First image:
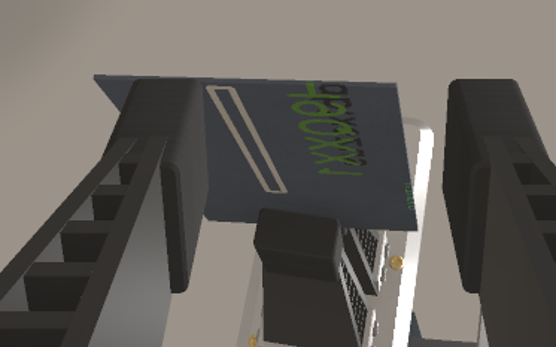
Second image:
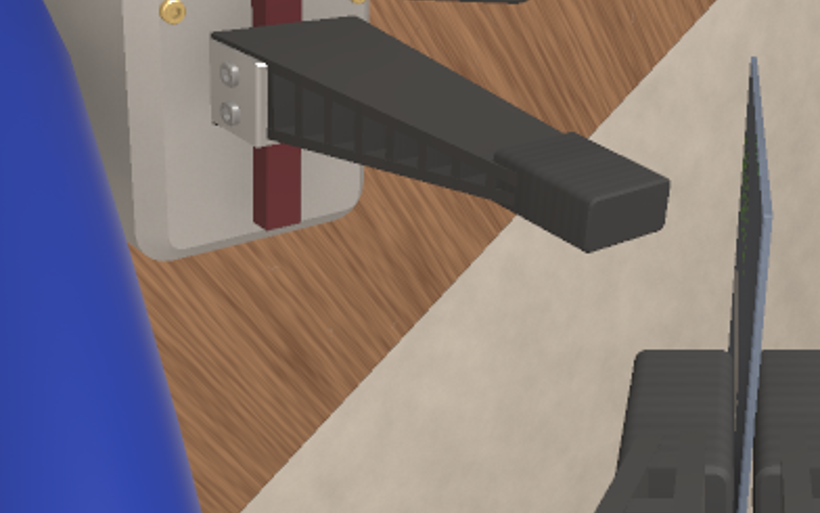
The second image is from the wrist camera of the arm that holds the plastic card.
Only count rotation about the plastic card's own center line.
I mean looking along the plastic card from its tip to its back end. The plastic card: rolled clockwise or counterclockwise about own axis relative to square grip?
Counterclockwise
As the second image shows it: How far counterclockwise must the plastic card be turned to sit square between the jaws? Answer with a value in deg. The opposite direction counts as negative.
4
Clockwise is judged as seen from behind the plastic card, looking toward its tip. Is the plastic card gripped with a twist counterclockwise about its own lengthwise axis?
No
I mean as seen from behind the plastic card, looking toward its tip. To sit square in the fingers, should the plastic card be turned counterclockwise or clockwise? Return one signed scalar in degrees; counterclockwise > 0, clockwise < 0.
4
